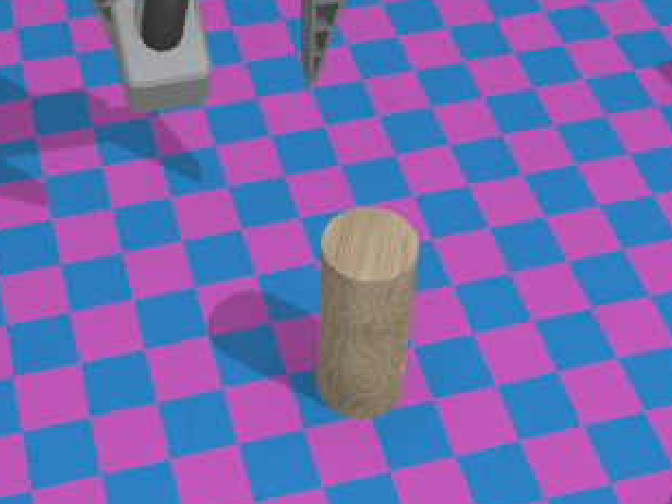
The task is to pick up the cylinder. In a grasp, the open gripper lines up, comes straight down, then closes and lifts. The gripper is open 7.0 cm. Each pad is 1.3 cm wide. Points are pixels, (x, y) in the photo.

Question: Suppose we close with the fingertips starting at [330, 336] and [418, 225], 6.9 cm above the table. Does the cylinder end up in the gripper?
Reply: Yes.
